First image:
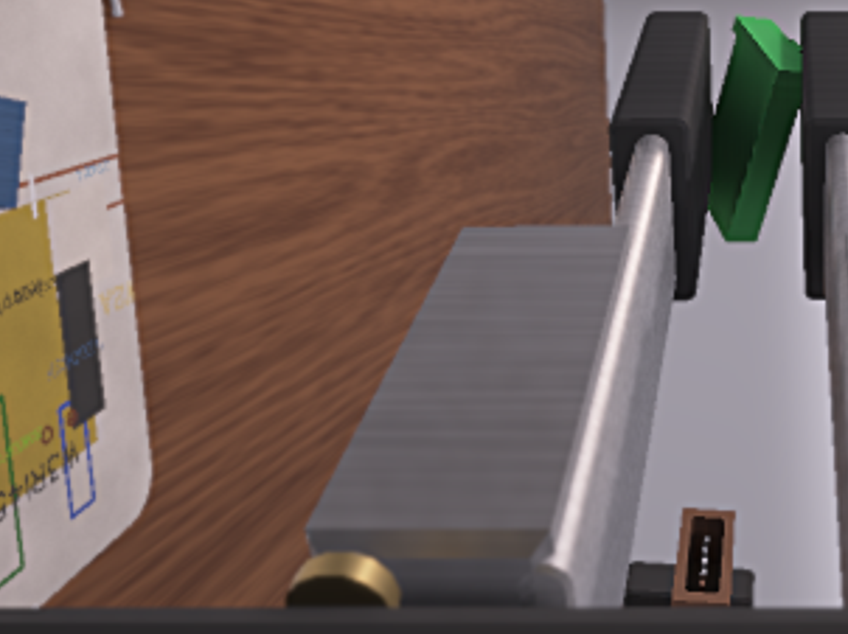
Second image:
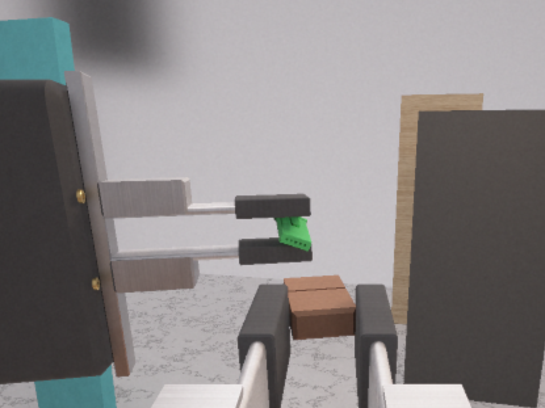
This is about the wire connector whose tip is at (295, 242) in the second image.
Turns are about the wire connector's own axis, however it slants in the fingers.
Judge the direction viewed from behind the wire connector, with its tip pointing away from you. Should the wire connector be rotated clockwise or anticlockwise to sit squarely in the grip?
clockwise
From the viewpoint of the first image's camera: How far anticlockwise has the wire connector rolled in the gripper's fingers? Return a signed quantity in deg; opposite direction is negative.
22.7
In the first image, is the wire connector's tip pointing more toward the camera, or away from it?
away
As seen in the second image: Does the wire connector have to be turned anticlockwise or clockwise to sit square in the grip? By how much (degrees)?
22.7° anticlockwise
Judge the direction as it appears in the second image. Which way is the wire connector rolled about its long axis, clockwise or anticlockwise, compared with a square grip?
clockwise
